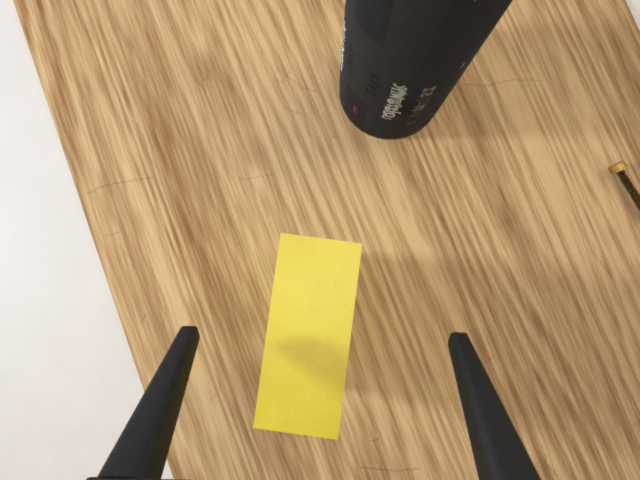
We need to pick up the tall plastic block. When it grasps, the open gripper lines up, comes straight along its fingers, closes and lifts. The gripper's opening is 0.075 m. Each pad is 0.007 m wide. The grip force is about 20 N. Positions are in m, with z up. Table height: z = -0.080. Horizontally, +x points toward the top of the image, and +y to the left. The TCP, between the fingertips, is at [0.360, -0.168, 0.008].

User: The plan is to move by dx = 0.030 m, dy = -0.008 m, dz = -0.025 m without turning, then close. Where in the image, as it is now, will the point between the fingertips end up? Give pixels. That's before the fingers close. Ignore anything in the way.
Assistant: [346, 240]

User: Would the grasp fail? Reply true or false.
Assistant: false

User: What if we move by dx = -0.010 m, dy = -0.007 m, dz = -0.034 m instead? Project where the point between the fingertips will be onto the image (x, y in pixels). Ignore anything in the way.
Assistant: [341, 350]

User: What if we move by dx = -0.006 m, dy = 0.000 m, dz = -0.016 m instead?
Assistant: [323, 347]

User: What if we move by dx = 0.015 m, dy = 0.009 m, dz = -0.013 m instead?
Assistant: [296, 284]

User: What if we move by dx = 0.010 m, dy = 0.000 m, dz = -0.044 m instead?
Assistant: [323, 294]
